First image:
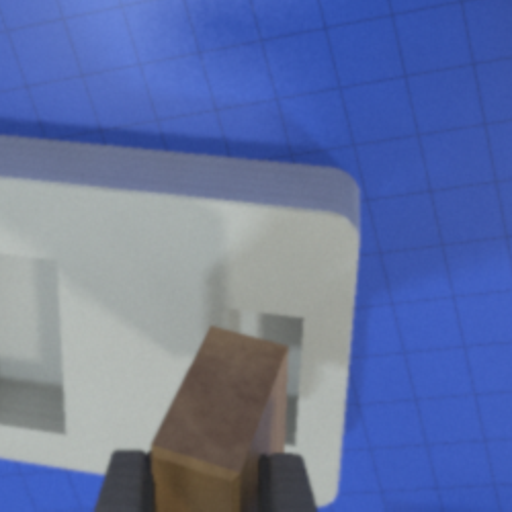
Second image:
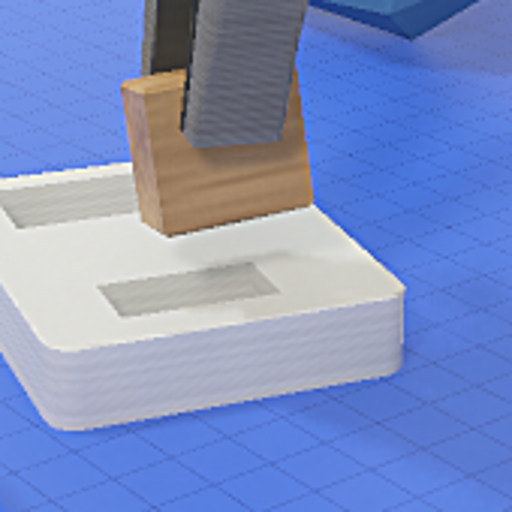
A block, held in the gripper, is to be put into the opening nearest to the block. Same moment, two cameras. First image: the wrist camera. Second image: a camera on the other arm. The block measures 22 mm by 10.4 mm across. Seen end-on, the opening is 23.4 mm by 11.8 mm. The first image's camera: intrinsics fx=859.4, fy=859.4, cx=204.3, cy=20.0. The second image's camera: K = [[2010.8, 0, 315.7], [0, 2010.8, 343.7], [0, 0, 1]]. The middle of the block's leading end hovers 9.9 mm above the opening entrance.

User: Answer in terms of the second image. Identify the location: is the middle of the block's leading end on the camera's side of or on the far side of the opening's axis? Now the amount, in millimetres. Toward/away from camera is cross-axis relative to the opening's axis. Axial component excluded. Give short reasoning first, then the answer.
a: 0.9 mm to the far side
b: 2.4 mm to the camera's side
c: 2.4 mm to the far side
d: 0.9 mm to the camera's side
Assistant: The second image: leading end at [227, 216], opening at [188, 289]
The first image: leading end at [249, 395], opening at [259, 378]
Let g be the gap along the axis, d the offset away from the second image's camera, and s the offset to the right in the second image
s ≈ 5.6 mm
In the second image it looks 10.0 mm out along the axis: 0.91 g + 0.41 d = 10.0
In the first image it looks -0.9 mm across the axis (right is positive): -0.97 d + 0.25 s = -0.9
Solving: g = 9.9 mm, d = 2.4 mm
So: c
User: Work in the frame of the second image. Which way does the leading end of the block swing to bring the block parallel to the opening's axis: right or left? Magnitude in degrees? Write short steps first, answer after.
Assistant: Leading end at [227, 216]
10 mm back along its center line: [217, 146]
If it were straight, that would be at [227, 148]
The difference has a component of 9.4 px left
At about 7.3 px/mm, that's 9.4 / 7.3 = 1.3 mm
Its rear end leans asin(1.3 / 10) = 7° that way, so its leading end points right
So: left, 7°
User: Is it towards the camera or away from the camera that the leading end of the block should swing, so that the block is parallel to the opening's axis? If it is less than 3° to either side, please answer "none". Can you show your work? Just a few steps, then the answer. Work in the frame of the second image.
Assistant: If it were straight, the block would be seen about 68° from end-on
It's seen about 77° from end-on
Its rear end leans 77 - 68 = 9° away from the camera, so its leading end points towards the camera
So: away
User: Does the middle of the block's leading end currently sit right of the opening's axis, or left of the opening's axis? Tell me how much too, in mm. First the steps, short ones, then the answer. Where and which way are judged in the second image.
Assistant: Leading end at [227, 216], opening at [188, 289]
Gap along the axis ≈ 9.9 mm
Pushed straight in, it lands at [228, 282]
Its miss has a component of 39.8 px right
Scale that way ≈ 7.13 px/mm
Offset = 39.8 / 7.13 = 5.6 mm
So: right, 5.6 mm
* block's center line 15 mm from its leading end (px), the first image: [210, 491]
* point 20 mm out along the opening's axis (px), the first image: [240, 494]
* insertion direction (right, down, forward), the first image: [0.17, -0.33, 0.93]
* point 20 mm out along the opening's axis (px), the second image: [186, 154]
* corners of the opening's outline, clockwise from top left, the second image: [95, 285], [251, 261], [282, 292], [121, 318]
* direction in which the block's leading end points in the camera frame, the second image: [0.12, 0.95, 0.30]
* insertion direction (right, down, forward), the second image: [-0.01, 0.90, 0.43]
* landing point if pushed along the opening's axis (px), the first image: [258, 344]
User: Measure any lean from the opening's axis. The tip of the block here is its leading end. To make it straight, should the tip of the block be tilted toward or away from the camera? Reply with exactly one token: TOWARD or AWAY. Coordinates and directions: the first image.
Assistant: AWAY
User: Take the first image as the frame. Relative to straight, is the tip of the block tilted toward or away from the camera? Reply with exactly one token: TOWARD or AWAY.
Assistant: TOWARD
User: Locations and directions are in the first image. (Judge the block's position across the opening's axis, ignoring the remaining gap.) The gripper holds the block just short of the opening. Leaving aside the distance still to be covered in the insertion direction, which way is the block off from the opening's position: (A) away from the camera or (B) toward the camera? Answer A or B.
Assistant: B
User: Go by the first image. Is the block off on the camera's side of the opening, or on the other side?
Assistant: the camera's side
